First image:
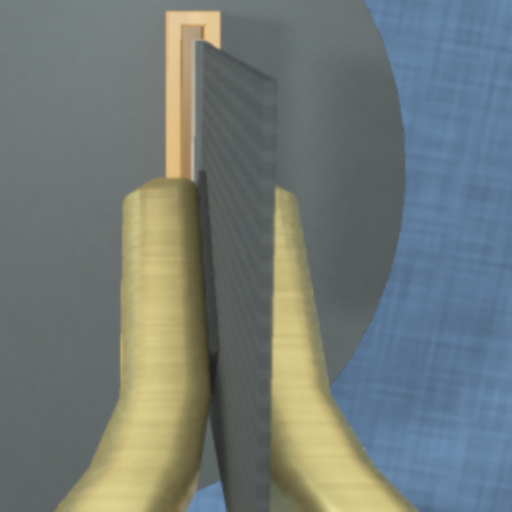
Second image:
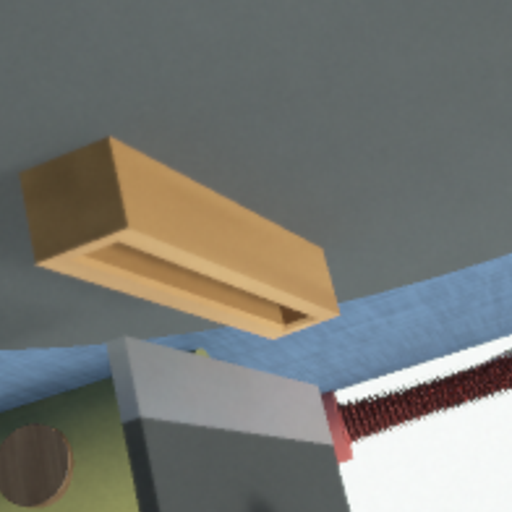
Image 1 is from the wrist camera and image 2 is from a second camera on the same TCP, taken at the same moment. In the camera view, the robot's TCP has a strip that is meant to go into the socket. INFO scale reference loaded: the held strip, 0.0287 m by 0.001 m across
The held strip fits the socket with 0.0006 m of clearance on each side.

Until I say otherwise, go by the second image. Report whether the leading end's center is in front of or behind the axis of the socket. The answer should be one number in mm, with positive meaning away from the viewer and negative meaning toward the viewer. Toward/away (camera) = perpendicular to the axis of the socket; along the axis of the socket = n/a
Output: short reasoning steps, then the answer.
The second image: leading end at (228, 367), socket at (214, 294)
The first image: leading end at (196, 183), socket at (192, 169)
Let g be the gap along the axis, d the offset away from the second image's camera, and s the offset to the right in the second image
s ≈ -0.2 mm
In the second image it looks 4.3 mm out along the axis: 0.97 g + 0.26 d = 4.3
In the first image it looks 1.4 mm out along the axis: 0.21 g - 0.75 d - 0.63 s = 1.4
Solving: g = 4.5 mm, d = -0.4 mm
Final answer: -0.4
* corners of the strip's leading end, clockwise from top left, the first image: (192, 40), (202, 40), (200, 320), (190, 320)
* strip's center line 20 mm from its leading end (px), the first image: (217, 243)
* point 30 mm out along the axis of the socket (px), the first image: (224, 259)
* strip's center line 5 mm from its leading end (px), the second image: (249, 453)
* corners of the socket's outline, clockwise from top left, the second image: (78, 259), (115, 244), (313, 319), (285, 329)
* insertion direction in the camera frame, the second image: [-0.27, -0.86, 0.44]
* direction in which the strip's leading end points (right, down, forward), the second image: [-0.27, -0.86, 0.44]
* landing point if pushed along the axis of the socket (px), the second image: (211, 293)
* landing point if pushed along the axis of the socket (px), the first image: (193, 173)
